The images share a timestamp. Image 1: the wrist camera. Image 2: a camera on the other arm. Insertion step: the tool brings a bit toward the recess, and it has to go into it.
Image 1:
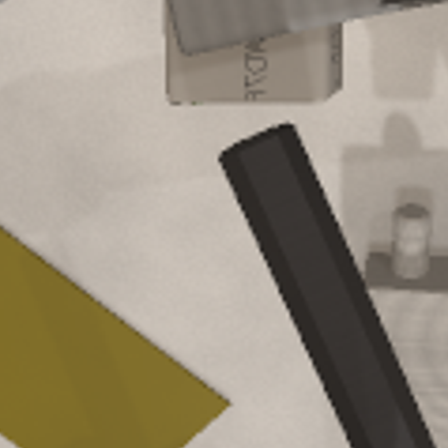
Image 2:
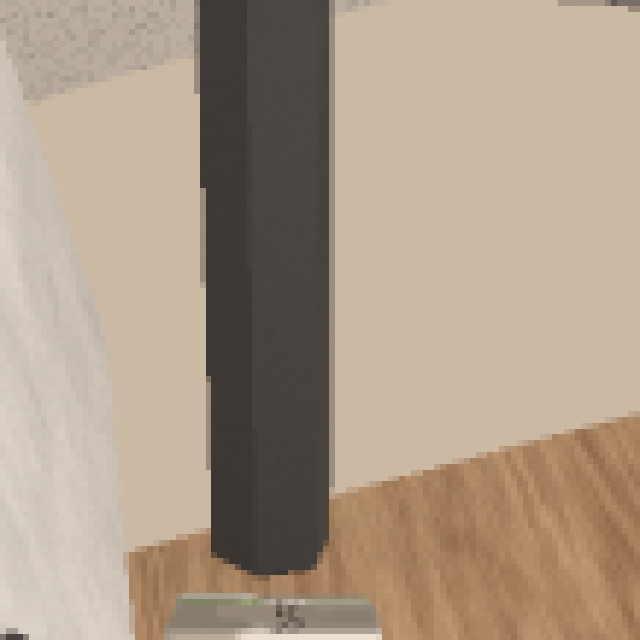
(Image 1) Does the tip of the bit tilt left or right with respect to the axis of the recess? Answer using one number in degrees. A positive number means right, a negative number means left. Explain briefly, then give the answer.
Tip at (254, 137)
30 mm back along its center line: (363, 379)
If it were straight, that would be at (261, 398)
The difference has a component of 101.4 px right
At about 8.76 px/mm, that's 101.4 / 8.76 = 11.6 mm
Its rear end leans asin(11.6 / 30) = 23° that way, so its tip points left
So: -23

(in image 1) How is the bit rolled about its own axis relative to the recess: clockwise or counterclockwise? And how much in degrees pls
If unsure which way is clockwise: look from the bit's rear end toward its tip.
clockwise, 13°

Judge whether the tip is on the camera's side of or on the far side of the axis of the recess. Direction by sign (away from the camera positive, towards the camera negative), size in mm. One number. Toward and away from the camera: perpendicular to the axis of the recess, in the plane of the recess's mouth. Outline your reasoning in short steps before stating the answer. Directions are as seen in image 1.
Image 1: tip at (254, 137), recess at (258, 96)
Image 2: tip at (271, 551), recess at (274, 612)
Let g be the gap along the axis, d the offset away from image 1's camera, and s the offset to the right in image 1
s ≈ -0.6 mm
In image 1 it looks 4.4 mm out along the axis: 1.0 g - 0.1 d = 4.4
In image 2 it looks -0.3 mm across the axis (right is positive): -0.98 d - 0.18 s = -0.3
Solving: g = 4.4 mm, d = 0.4 mm
So: 0.4

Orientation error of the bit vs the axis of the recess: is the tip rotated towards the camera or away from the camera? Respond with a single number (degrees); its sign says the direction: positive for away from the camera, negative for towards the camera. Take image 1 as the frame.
3
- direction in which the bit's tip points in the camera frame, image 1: [-0.39, -0.85, -0.37]
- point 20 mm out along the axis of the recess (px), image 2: (279, 341)
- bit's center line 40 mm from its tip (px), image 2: (264, 22)
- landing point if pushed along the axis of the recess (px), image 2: (270, 611)
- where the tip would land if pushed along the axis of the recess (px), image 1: (253, 96)

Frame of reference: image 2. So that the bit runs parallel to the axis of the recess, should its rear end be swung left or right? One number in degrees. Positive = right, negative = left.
1
